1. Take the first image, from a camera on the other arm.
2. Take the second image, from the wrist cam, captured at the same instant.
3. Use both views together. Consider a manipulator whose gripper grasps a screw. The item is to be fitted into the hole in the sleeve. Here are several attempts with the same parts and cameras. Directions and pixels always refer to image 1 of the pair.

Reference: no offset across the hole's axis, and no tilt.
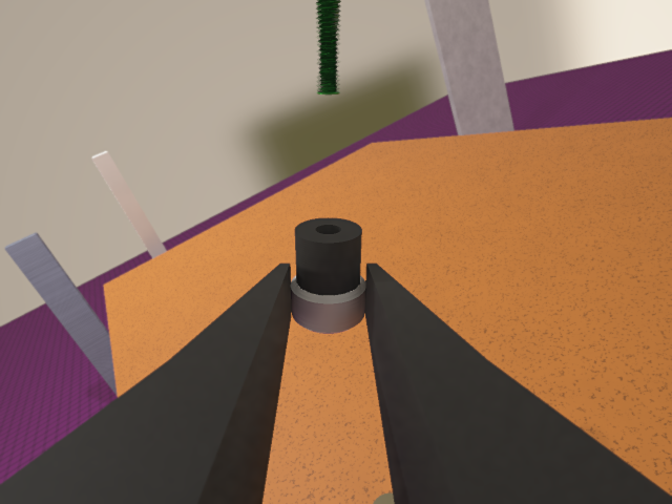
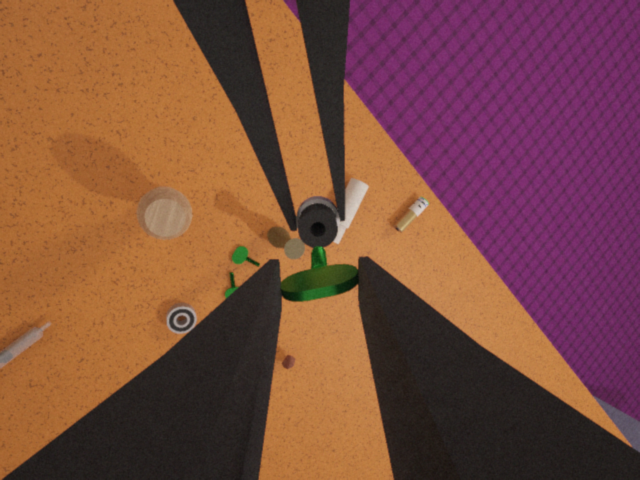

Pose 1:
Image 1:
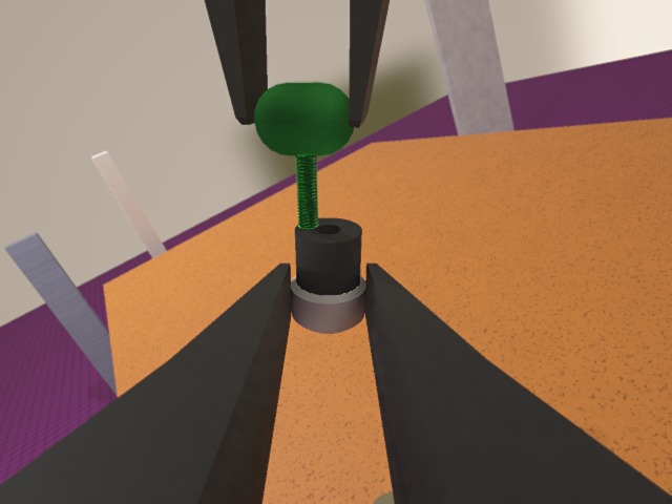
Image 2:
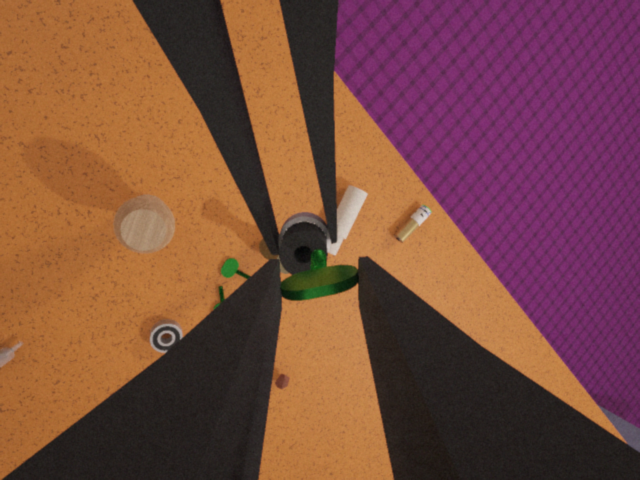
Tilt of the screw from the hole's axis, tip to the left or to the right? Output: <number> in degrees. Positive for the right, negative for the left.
0

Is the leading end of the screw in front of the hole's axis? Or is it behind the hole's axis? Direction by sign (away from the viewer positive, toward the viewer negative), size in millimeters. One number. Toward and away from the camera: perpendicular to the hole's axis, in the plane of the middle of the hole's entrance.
1.6

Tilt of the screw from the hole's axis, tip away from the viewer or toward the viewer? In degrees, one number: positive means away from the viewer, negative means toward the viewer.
2

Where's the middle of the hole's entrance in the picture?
[328, 229]

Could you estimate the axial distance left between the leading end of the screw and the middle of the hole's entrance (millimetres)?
0.2 mm

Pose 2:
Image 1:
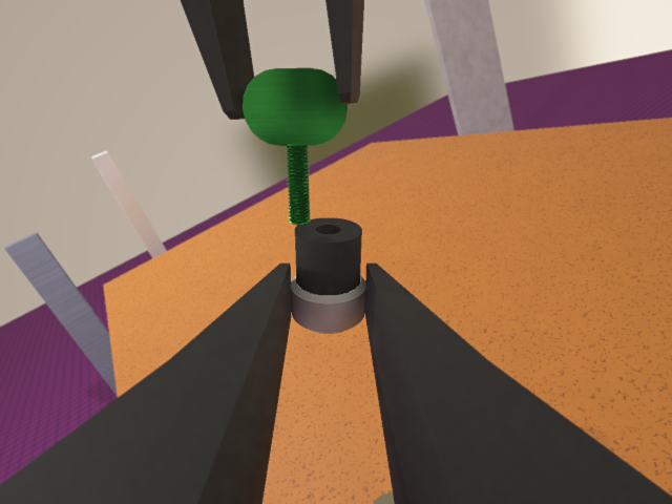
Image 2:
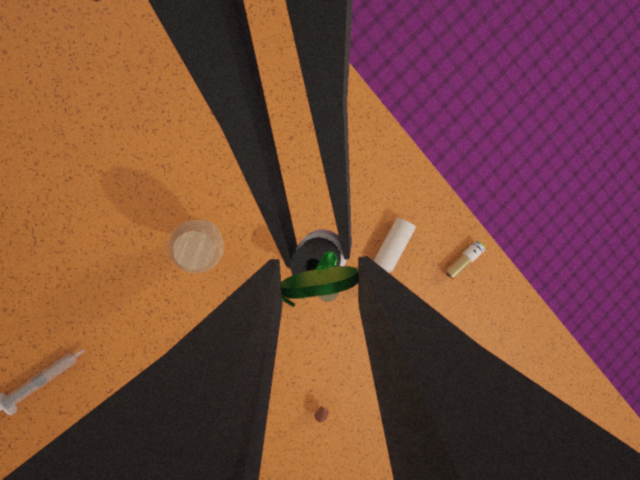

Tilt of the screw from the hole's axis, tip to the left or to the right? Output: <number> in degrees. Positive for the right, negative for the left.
0

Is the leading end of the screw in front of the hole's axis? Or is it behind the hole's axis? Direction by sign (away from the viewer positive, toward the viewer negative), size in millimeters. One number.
-2.4

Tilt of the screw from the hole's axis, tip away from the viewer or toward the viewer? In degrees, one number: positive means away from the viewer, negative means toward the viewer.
-2

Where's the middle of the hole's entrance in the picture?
[328, 229]

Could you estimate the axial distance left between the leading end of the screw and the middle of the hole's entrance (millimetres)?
2.9 mm

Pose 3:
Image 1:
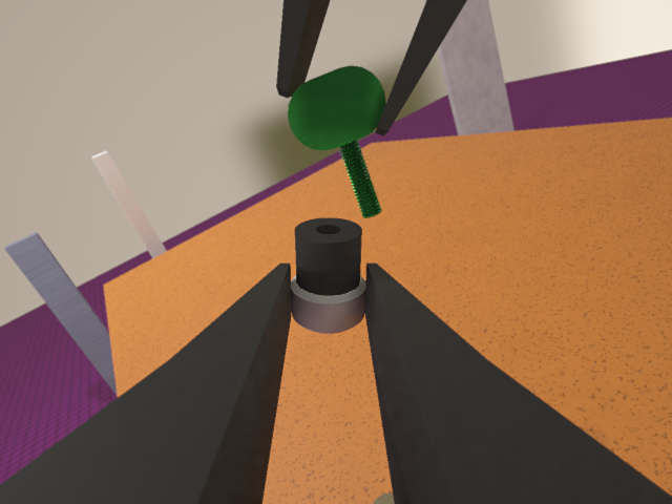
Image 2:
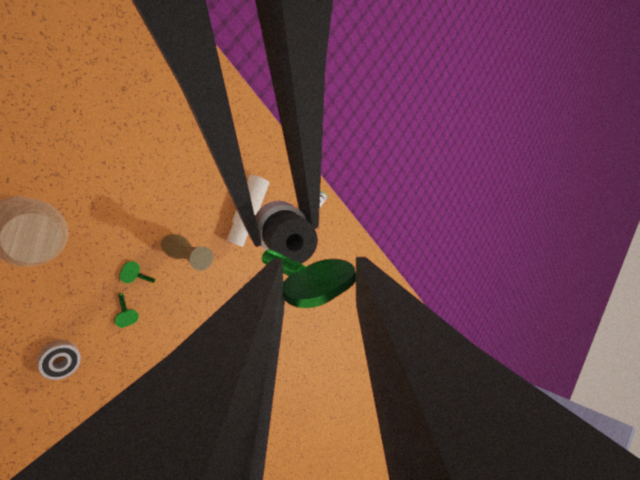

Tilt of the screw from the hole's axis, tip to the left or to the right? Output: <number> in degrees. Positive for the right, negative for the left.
21

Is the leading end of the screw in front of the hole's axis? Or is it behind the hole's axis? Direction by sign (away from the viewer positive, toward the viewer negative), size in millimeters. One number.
0.9

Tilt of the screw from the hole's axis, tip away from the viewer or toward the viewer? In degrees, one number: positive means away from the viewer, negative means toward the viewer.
-4

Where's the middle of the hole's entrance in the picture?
[328, 229]

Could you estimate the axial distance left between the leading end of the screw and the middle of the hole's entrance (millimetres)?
3.7 mm
